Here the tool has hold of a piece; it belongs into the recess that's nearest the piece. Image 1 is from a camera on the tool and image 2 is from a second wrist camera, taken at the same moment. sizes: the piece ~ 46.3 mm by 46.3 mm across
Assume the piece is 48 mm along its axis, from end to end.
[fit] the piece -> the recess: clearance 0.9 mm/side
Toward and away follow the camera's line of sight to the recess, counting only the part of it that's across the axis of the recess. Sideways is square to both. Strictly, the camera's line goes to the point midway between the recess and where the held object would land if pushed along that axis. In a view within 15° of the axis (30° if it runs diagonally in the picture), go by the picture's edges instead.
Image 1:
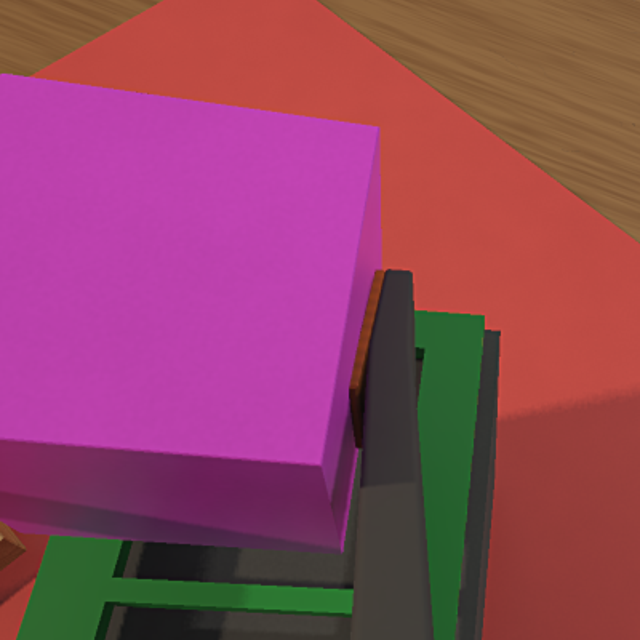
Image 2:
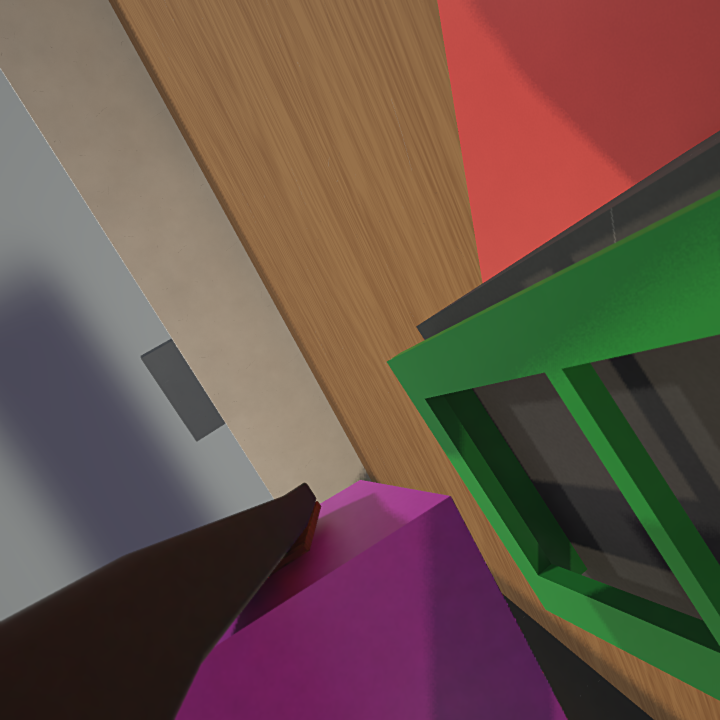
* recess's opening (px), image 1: [281, 453]
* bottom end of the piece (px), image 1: [220, 401]
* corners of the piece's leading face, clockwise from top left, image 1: [109, 262], [382, 293], [342, 554], [21, 533]
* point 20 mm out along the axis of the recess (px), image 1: [257, 413]
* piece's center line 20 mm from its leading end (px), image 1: [196, 351]
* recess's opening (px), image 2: [540, 497]
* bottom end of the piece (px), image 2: [457, 604]
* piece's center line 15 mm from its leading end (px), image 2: [385, 656]
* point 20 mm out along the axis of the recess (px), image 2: [459, 565]
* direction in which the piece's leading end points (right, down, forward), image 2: [0.85, -0.43, 0.31]
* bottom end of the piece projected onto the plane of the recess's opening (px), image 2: [555, 520]
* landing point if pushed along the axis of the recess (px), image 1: [253, 450]
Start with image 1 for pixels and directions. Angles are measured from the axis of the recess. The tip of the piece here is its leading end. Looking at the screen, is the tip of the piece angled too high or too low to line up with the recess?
Too high
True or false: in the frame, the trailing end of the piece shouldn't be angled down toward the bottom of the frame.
True
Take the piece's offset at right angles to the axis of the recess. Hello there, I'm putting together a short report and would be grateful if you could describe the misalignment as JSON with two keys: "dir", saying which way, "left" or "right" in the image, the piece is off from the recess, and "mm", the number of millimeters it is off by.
{"dir": "left", "mm": 5.1}
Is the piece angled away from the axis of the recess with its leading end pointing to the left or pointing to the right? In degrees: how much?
6° left
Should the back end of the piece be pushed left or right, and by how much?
Left, 6°
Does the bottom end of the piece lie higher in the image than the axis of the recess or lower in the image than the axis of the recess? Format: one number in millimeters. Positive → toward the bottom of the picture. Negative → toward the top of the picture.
-0.3
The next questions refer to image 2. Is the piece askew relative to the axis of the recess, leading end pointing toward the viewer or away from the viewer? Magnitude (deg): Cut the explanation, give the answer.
4° away
